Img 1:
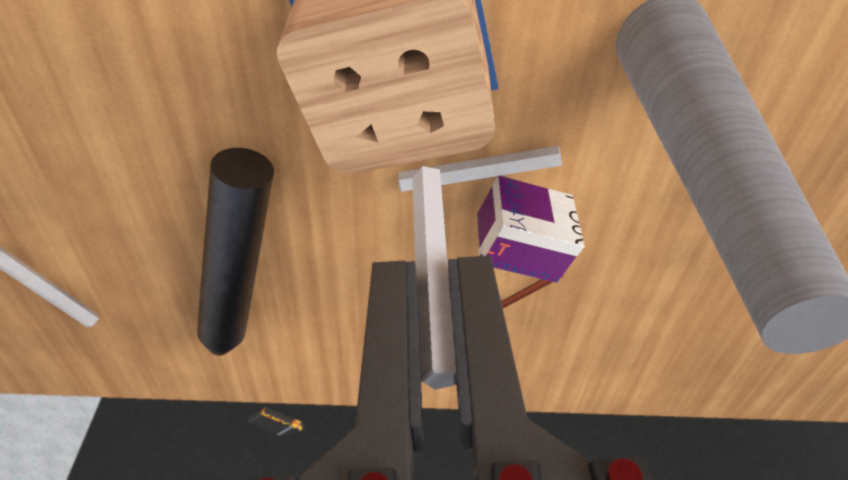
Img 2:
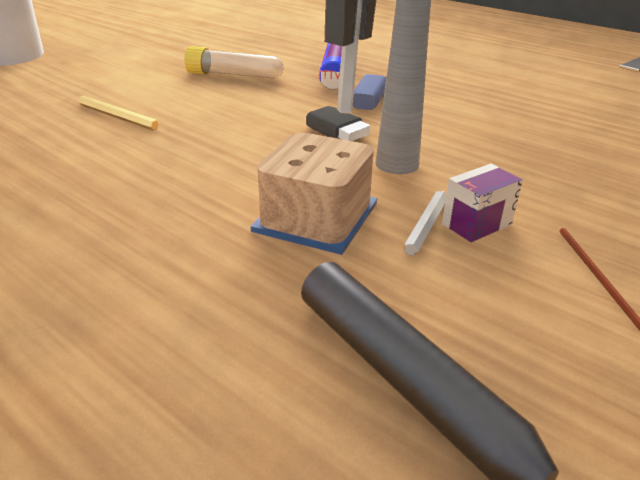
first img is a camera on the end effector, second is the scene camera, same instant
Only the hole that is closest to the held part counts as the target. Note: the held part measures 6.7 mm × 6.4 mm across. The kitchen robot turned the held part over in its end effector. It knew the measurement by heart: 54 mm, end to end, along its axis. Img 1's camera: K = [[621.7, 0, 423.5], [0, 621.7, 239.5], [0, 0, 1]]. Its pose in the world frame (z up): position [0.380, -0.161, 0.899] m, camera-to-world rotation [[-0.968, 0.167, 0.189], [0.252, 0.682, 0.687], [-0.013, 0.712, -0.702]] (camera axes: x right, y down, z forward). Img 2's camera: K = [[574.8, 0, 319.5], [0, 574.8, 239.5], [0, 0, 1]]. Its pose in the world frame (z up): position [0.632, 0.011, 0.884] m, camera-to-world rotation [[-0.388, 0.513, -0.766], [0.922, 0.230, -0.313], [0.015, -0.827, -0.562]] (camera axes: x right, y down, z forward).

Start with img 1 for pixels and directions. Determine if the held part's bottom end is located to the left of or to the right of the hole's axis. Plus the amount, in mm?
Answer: 0.7 mm left
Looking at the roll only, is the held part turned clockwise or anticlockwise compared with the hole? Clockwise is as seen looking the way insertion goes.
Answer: clockwise
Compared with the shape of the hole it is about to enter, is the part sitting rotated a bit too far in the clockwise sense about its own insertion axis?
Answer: Yes
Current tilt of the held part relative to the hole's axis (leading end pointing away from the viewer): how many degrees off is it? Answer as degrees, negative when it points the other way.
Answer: -1.1
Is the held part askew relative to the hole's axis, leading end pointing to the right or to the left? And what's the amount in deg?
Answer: 2.8 degrees left
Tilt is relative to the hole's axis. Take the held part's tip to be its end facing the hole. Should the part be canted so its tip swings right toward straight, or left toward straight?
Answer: Right
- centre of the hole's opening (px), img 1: (431, 121)
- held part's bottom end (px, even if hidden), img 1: (427, 175)
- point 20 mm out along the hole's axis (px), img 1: (430, 171)
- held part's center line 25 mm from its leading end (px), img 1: (432, 256)
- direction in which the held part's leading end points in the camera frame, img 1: [-0.04, -0.73, 0.69]
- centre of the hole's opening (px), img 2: (343, 154)
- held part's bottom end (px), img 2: (344, 111)
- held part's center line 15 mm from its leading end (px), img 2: (347, 77)
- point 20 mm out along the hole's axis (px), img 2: (345, 113)
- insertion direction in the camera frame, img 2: [-0.02, 0.83, 0.56]
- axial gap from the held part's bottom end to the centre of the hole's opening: 21.4 mm
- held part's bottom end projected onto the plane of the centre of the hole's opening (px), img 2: (342, 155)
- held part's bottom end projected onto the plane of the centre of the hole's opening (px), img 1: (428, 122)
